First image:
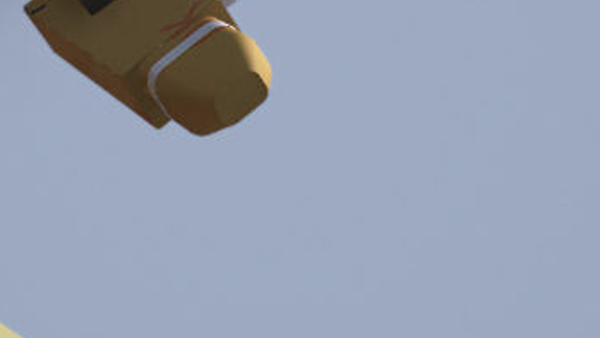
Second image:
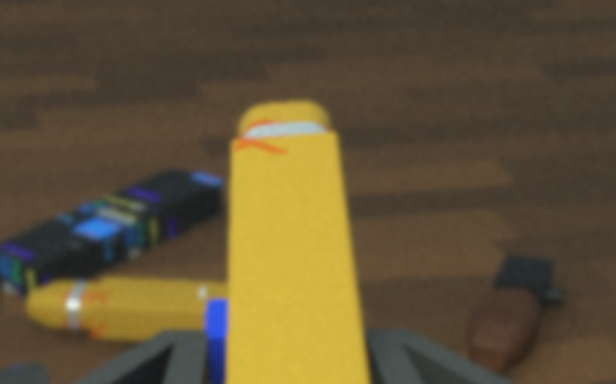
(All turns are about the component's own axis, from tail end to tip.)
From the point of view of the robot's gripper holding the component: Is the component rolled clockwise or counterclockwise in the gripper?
counterclockwise
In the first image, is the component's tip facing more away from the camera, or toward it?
toward
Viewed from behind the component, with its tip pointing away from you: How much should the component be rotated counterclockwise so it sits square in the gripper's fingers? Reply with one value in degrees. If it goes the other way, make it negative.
-5
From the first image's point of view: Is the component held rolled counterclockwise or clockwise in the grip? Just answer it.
clockwise
